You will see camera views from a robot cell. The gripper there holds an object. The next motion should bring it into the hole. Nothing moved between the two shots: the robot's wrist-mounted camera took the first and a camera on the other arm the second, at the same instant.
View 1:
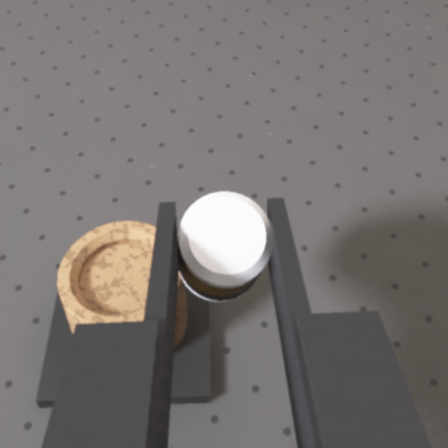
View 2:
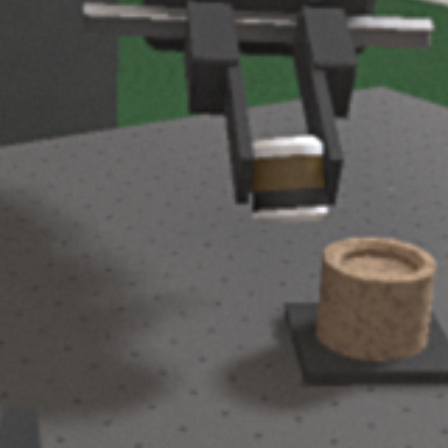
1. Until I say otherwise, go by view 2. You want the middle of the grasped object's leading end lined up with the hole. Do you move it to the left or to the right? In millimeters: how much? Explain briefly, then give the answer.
Bottom at [290, 222], hole at [379, 258]
Gap along the axis ≈ 9.4 mm
Pushed straight in, it lands at [288, 251]
Its miss has a component of 91.3 px to the left
Scale that way ≈ 3.39 px/mm
Offset = 91.3 / 3.39 = 26.9 mm
Answer: 26.9 mm right
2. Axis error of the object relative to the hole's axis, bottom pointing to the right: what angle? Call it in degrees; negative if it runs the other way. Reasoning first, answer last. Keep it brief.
Bottom at [290, 222]
20 mm back along its center line: [285, 153]
If it were straight, that would be at [295, 156]
The difference has a component of 11.1 px to the left
At about 3.47 px/mm, that's 11.1 / 3.47 = 3.2 mm
Its tail end leans asin(3.2 / 20) = 9° that way, so its bottom points to the right
Answer: +9
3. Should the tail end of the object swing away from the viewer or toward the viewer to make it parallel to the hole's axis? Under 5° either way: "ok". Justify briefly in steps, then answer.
If it were straight, the object would be seen about 69° from end-on
It's seen about 90° from end-on
Its tail end leans 90 - 69 = 21° away from the viewer, so its bottom points toward the viewer
Answer: Toward
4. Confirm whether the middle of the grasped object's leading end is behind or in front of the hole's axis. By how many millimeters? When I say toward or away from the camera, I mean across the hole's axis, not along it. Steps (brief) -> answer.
View 2: bottom at [290, 222], hole at [379, 258]
View 1: bottom at [218, 260], hole at [120, 270]
Let g be the gap along the axis, d the offset away from view 2's camera, and s the offset to the right in view 2
s ≈ -26.9 mm
In view 2 it looks 7.7 mm out along the axis: 0.93 g + 0.37 d + 0.02 s = 7.7
In view 1 it looks -3.8 mm out along the axis: 0.57 g - 0.73 d + 0.38 s = -3.8
Solving: g = 9.4 mm, d = -1.4 mm
Answer: 1.4 mm in front
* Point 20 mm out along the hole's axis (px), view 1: [110, 224]
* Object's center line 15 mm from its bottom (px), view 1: [223, 245]
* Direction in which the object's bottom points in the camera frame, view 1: [-0.09, 0.45, 0.89]
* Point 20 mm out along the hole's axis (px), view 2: [385, 194]
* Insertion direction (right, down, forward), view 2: [-0.08, 0.93, 0.35]
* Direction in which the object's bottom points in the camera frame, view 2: [0.07, 1.00, 0.01]
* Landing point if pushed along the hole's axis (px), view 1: [219, 280]
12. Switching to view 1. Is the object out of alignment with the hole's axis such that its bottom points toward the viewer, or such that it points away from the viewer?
Away
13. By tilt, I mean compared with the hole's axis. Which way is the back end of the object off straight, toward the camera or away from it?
Toward the camera, by 22°.
